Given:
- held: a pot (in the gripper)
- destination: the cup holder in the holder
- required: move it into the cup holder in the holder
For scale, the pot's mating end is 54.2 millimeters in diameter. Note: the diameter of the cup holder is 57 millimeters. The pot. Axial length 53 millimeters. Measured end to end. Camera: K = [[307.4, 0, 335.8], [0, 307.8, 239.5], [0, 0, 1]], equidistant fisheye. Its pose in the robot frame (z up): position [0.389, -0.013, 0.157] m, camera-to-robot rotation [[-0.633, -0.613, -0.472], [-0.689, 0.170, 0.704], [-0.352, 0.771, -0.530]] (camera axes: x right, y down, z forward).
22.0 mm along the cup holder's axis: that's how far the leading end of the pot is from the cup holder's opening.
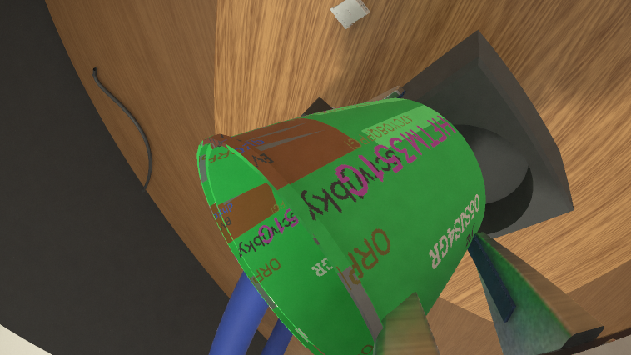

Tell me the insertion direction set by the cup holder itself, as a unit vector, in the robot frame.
[-0.04, 0.00, -1.00]
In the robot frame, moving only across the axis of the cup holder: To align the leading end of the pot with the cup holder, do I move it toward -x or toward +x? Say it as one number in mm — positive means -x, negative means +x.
+24.3
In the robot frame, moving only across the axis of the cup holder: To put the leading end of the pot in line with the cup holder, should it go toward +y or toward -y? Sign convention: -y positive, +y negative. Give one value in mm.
+5.9
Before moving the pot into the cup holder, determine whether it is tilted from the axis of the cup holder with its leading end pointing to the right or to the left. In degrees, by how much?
24 degrees right
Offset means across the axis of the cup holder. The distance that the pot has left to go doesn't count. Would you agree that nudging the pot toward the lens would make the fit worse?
Yes
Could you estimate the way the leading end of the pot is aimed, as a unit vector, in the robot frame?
[-0.34, -0.29, -0.90]
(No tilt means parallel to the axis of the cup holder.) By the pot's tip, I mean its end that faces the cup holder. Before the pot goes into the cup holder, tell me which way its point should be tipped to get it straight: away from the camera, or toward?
Toward
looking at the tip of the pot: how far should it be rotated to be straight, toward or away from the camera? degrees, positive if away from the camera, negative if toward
-4°
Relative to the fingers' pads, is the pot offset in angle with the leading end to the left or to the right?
right
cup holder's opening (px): (463, 187)
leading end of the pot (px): (408, 180)
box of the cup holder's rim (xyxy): [396, 124, 533, 235]
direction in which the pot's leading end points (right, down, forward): [0.73, -0.53, 0.43]
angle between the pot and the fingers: 50 degrees
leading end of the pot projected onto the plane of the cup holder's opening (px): (421, 144)
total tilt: 25 degrees
